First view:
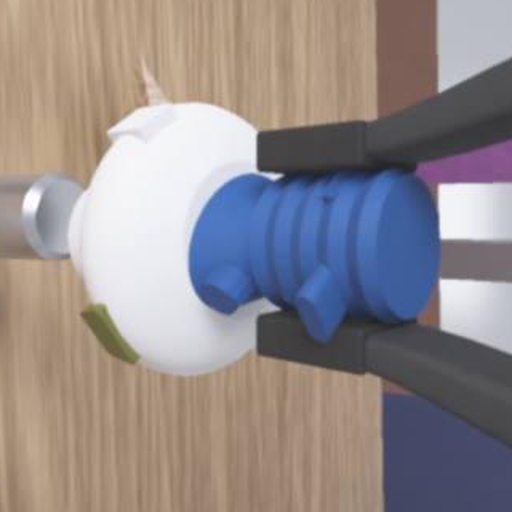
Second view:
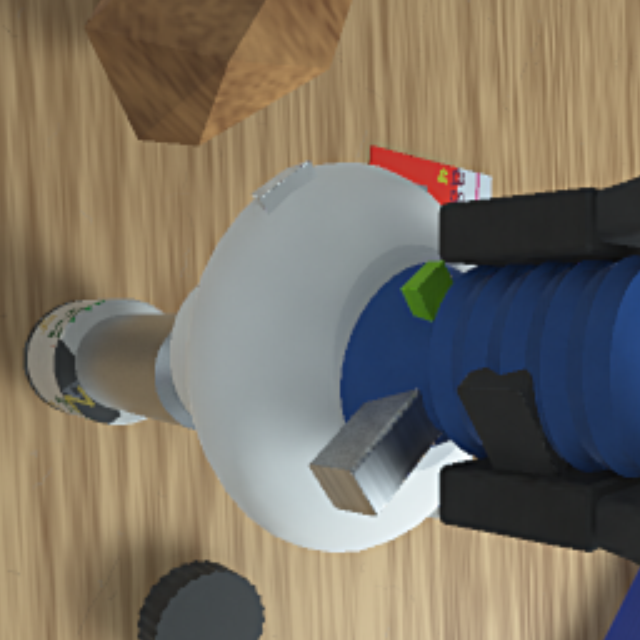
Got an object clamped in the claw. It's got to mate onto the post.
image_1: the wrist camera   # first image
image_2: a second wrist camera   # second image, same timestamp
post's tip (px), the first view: [65, 216]
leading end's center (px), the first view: [121, 235]
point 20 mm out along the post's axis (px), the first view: [126, 217]
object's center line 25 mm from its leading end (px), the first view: [191, 237]
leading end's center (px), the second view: [246, 351]
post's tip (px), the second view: [219, 372]
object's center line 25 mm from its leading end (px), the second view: [346, 355]
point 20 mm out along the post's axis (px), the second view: [266, 378]
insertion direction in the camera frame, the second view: [-0.64, 0.00, 0.77]
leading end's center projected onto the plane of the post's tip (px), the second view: [208, 349]
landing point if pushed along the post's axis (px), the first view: [71, 234]
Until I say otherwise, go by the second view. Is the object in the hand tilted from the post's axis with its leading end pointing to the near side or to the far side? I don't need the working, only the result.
near side
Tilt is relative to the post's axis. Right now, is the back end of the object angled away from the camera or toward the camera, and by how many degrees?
Away from the camera, 12 degrees
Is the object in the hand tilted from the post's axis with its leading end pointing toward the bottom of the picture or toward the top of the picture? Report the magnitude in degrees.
1° down
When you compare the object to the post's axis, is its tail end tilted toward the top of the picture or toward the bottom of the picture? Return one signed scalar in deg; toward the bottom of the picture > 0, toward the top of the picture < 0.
-1
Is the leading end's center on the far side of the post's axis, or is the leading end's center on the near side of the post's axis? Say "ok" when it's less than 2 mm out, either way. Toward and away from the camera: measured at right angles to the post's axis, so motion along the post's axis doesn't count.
near side
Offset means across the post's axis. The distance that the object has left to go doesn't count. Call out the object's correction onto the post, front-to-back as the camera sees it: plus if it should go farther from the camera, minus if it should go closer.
+3 mm
